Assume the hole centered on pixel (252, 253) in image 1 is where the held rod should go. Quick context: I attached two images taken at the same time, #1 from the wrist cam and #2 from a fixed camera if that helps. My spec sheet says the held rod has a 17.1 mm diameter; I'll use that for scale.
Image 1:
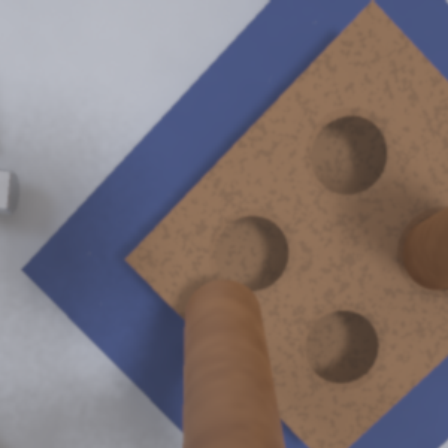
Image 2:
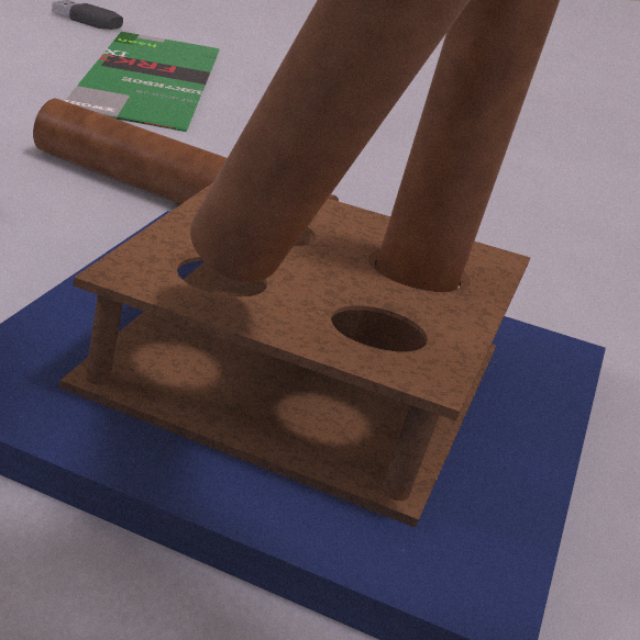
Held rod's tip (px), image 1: (222, 315)
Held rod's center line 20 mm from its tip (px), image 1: (226, 358)
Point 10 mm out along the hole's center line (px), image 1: (253, 248)
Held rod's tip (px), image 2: (236, 242)
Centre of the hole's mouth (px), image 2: (223, 271)
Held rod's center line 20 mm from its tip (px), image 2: (286, 162)
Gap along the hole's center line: 13.1 mm
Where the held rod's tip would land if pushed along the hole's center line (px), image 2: (221, 309)
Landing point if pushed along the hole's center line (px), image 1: (222, 317)
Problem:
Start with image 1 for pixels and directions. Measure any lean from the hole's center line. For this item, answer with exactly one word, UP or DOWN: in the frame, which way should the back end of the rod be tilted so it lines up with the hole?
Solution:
UP
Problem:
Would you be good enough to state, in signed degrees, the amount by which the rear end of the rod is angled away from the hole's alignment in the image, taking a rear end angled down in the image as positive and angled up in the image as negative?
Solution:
+27°
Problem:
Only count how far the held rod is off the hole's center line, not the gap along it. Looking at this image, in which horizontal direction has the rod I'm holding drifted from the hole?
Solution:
To the left.
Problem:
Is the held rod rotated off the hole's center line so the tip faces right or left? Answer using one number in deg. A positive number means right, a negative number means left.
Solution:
-2
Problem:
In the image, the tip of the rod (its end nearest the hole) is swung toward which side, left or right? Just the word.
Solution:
left
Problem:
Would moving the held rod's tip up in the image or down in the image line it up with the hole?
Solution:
Up
